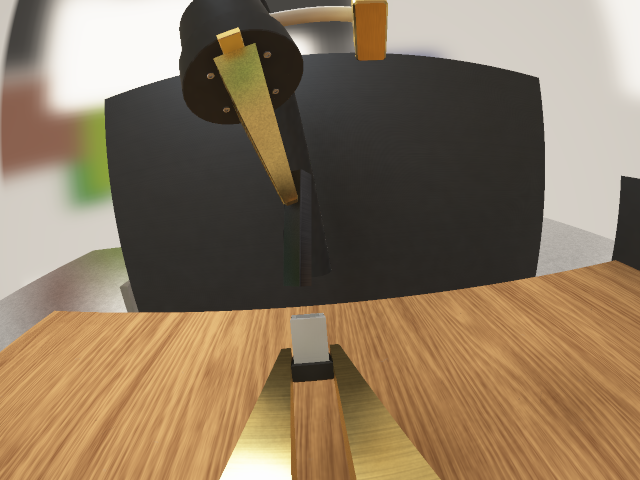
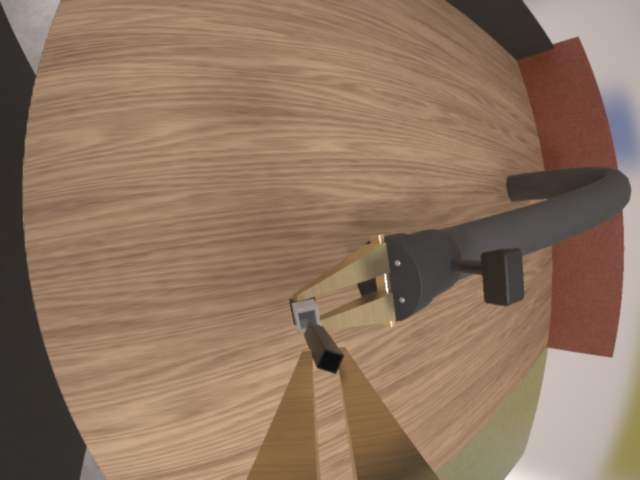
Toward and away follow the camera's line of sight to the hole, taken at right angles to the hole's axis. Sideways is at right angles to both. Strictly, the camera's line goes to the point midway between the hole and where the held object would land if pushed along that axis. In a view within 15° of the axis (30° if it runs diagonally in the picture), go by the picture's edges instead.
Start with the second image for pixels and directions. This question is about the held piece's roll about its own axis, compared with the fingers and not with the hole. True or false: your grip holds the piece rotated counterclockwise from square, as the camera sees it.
False
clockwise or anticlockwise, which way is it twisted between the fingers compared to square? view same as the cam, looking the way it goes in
clockwise
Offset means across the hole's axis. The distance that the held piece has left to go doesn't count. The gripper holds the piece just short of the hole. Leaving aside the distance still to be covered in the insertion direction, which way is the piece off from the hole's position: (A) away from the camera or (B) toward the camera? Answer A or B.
A
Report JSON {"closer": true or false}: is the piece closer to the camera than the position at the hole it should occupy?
{"closer": false}
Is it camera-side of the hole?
No.
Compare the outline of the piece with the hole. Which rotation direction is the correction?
Counterclockwise
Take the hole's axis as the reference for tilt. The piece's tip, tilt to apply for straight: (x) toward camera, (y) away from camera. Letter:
x
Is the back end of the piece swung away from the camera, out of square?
No
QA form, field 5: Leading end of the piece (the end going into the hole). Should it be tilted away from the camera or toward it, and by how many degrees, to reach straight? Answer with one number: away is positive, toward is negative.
-4.4°
